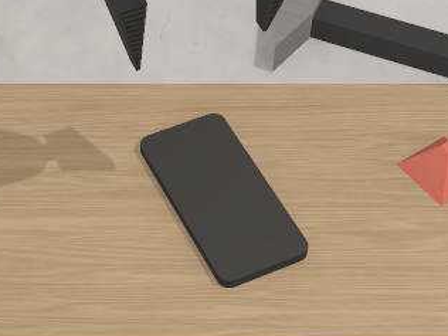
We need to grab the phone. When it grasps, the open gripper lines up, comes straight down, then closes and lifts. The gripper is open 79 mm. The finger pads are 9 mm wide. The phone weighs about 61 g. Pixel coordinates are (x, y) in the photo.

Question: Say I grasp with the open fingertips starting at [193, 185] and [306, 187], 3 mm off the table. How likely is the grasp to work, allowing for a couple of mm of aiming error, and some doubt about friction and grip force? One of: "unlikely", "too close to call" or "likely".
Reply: unlikely
